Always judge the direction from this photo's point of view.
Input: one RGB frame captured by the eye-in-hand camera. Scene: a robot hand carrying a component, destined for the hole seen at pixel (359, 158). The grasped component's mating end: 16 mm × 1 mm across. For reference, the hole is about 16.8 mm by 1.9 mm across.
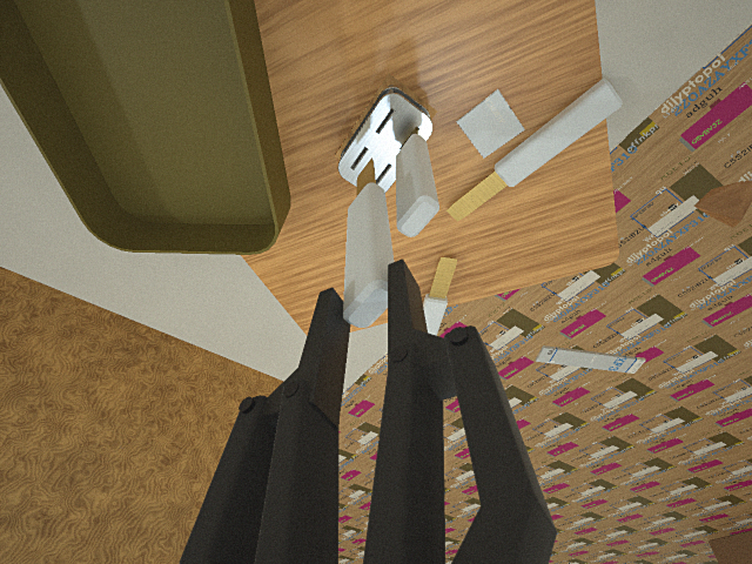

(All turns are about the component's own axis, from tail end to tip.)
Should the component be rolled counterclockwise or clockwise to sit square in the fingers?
Clockwise
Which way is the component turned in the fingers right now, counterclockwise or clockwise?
Counterclockwise
